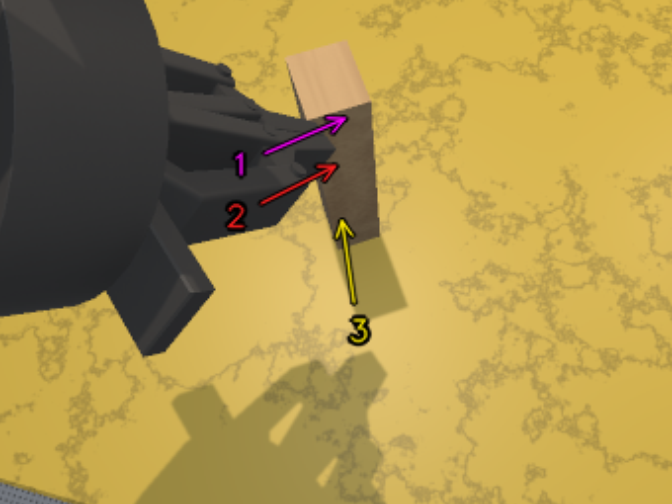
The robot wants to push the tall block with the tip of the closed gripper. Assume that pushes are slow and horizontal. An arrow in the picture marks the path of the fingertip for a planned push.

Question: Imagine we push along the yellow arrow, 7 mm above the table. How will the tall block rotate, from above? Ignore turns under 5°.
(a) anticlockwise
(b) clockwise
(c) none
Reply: b
